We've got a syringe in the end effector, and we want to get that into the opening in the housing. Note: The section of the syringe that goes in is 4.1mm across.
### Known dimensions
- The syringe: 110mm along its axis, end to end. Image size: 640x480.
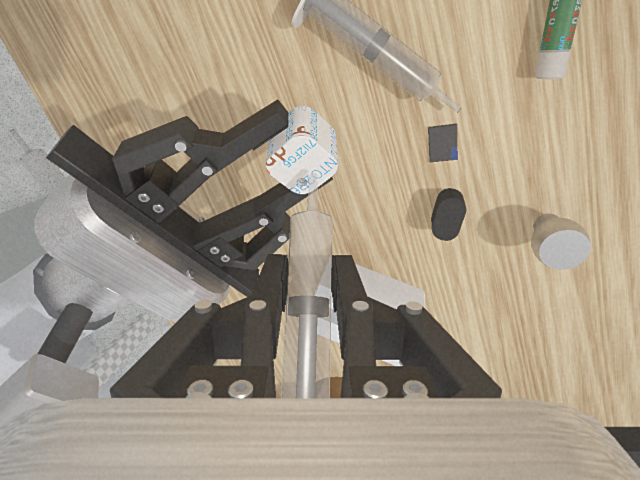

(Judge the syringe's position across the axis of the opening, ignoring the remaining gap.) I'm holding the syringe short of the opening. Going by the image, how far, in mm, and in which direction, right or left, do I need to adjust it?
4.7 mm, left

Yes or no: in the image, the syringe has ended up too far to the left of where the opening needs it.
No

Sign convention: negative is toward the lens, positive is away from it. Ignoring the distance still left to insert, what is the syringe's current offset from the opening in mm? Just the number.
-8.8

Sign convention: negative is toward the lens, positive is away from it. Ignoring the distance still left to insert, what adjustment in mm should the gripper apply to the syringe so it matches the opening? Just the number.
8.8

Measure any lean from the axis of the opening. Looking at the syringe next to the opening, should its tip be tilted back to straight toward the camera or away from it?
Its tip should be tilted back away from the camera.
